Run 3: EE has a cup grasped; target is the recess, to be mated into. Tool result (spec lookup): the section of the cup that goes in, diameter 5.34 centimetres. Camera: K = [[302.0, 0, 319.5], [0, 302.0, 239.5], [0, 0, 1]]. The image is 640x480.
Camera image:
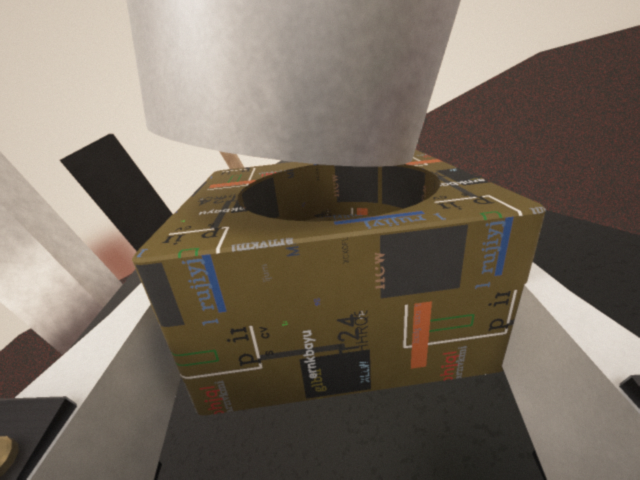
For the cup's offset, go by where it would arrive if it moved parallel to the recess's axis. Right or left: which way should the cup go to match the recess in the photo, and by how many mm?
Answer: Right, 10.8 mm
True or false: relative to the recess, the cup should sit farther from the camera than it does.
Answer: True
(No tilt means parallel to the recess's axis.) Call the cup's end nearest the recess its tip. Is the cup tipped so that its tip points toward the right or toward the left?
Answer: Its tip points toward the left.
